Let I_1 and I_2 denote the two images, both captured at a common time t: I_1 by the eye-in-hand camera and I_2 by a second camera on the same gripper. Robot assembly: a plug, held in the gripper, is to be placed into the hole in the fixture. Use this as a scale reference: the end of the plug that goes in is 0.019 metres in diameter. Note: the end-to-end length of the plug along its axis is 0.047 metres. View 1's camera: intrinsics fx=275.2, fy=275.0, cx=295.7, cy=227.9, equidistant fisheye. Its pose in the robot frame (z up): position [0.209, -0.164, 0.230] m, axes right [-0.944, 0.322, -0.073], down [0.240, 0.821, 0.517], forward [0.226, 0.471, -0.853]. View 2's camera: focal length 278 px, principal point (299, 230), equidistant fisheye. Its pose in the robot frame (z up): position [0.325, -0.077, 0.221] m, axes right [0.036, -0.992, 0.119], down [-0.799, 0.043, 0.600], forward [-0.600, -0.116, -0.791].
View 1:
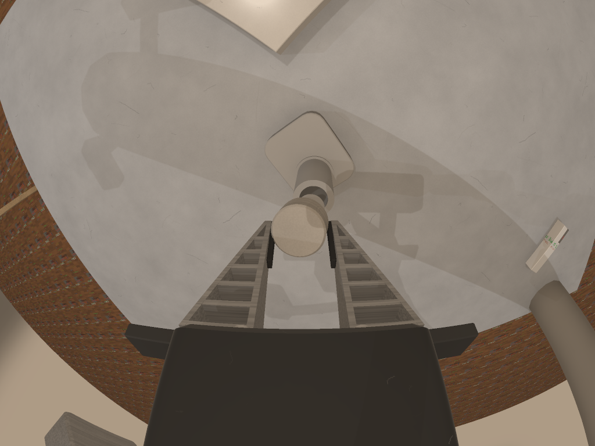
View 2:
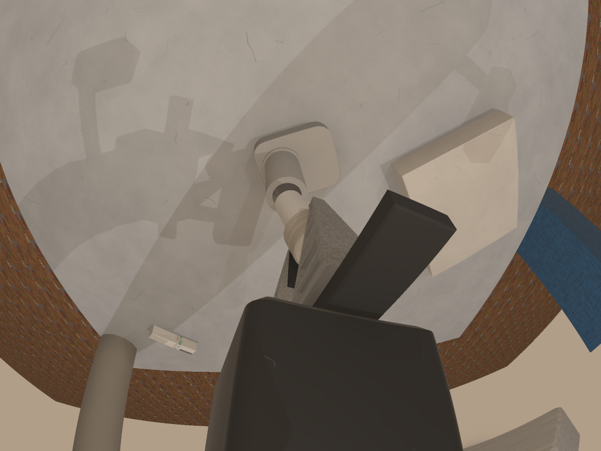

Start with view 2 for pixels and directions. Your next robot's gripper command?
Tilt the plug's back end 13.9° left, pivoting on its leading end. Shift the plug 1.6 mm away from the camera. Then slide it straight in.
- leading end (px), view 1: (310, 207)
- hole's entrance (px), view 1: (313, 199)
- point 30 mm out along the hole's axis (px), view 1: (312, 221)
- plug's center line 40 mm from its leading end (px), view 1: (300, 227)
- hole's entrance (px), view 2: (287, 196)
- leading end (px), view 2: (288, 203)
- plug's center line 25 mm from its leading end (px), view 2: (303, 224)
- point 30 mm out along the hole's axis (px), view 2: (291, 222)
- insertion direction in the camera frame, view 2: [-0.12, -0.60, 0.79]
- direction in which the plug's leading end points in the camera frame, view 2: [-0.35, -0.54, 0.76]
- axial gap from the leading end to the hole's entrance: 11.5 mm
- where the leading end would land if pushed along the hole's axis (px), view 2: (287, 193)
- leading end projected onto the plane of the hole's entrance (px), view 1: (311, 199)
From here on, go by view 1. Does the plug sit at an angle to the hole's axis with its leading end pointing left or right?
right
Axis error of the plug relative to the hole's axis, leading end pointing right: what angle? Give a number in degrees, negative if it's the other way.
+6.5
